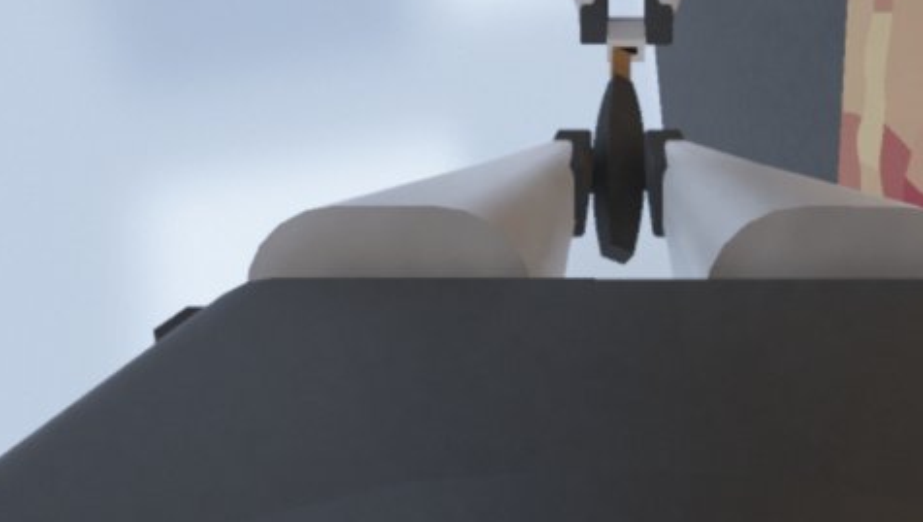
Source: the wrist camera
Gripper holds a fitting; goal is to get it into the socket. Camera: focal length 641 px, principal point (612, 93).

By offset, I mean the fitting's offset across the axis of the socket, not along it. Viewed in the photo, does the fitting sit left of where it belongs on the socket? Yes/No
Yes
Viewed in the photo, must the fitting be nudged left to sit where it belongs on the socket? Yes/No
No
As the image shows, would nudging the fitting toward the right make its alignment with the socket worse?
No
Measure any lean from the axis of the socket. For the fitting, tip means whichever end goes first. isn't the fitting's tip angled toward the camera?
yes
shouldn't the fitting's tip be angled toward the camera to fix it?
no
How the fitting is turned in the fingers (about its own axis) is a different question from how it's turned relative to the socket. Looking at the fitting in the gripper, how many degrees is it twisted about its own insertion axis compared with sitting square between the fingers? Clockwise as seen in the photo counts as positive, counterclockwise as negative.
31°
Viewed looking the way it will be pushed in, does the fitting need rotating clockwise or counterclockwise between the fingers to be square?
counterclockwise
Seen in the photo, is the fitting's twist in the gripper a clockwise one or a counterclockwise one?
It's a clockwise twist.
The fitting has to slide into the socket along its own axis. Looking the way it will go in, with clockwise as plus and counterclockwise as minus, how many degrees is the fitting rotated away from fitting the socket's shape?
+32°
